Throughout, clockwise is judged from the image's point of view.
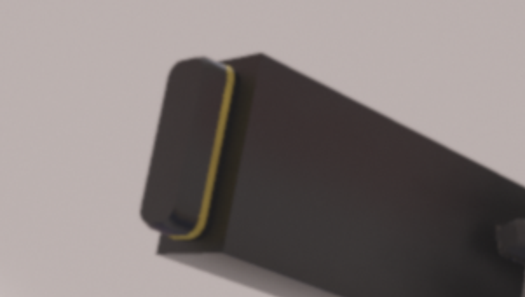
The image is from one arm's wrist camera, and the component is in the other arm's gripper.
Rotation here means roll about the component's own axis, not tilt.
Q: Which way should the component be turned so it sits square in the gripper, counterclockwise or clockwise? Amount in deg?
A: Counterclockwise, 18°
